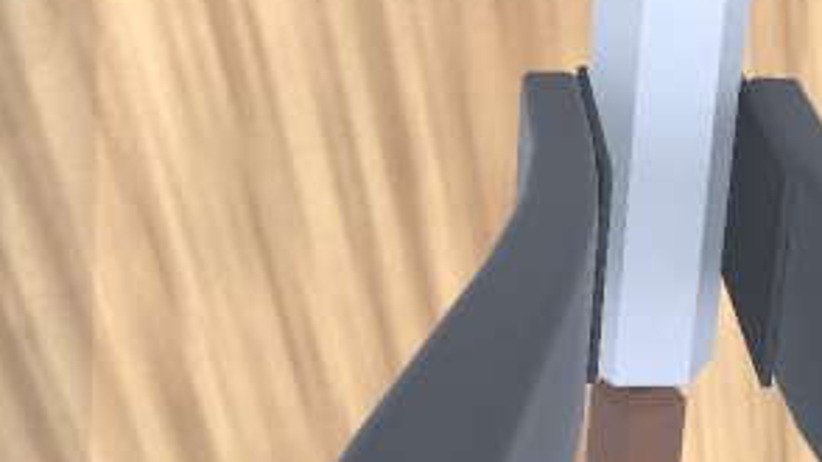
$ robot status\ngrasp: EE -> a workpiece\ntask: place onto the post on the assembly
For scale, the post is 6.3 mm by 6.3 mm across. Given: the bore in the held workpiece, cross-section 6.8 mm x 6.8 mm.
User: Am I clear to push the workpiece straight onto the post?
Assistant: Yes. It's lined up and straight, so guide it straight on.

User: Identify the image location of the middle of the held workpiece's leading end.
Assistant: (641, 357)

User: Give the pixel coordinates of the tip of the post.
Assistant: (639, 380)

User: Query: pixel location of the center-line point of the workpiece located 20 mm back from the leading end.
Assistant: (659, 144)

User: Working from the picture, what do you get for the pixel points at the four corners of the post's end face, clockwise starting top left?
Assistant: (598, 374), (644, 361), (681, 385), (634, 400)

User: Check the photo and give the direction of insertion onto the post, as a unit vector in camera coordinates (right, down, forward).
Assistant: [-0.03, 0.92, 0.40]

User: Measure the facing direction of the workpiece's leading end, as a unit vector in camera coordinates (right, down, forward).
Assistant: [-0.03, 0.92, 0.39]

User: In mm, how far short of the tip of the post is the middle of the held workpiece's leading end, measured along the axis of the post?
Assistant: 2.2 mm

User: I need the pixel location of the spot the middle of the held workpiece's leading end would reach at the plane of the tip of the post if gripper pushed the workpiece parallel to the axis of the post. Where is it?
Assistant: (639, 380)

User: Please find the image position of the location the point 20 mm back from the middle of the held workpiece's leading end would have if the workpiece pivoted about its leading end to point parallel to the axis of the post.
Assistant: (660, 145)
